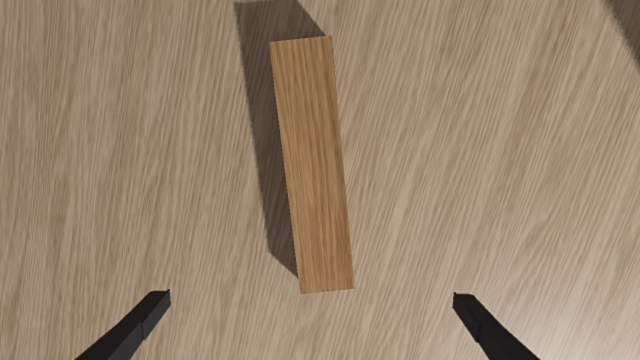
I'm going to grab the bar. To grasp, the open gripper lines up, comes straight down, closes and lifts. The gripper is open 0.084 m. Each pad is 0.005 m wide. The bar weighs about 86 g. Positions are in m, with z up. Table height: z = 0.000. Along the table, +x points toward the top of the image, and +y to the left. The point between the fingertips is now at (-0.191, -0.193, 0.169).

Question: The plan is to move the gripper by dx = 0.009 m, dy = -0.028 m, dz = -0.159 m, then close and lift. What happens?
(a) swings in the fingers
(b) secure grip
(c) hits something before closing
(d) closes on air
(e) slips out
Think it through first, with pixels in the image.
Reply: Open fingertips: (294, 171) and (410, 173)
Their height above the table: 0.010 m
Way in: a finger hits the bar at (293, 177).
Answer: c

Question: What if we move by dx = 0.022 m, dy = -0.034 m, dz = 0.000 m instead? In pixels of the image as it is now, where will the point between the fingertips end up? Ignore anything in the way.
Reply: (432, 227)

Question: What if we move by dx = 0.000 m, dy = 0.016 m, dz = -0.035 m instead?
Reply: (273, 252)

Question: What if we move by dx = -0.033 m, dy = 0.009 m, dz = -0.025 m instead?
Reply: (289, 342)

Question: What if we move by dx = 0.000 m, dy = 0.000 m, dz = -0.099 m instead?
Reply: (313, 207)

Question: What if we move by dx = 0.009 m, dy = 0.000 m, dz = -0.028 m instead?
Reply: (313, 236)

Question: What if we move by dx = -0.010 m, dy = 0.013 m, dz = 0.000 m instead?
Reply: (270, 330)

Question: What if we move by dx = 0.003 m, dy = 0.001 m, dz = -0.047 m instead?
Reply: (310, 234)

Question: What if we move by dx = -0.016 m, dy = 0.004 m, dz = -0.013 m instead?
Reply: (300, 322)
